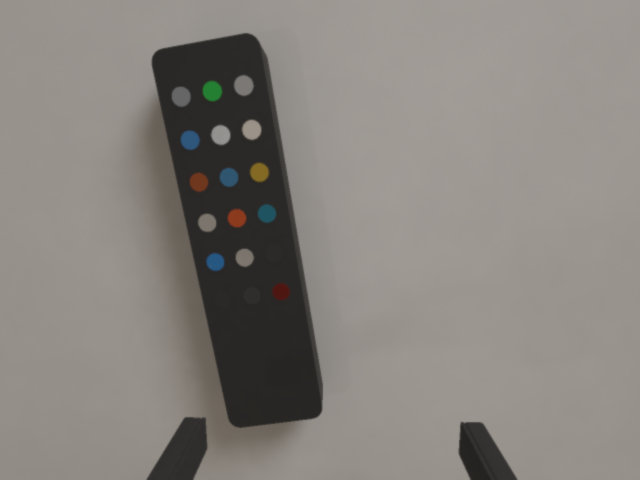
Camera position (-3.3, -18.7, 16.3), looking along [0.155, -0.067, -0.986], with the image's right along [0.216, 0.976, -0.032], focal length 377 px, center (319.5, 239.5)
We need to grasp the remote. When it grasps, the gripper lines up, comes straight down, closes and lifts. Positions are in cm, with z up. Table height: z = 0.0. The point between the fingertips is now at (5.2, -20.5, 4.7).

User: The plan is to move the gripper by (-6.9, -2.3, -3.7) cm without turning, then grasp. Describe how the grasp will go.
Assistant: It's held firmly, and lifts cleanly.
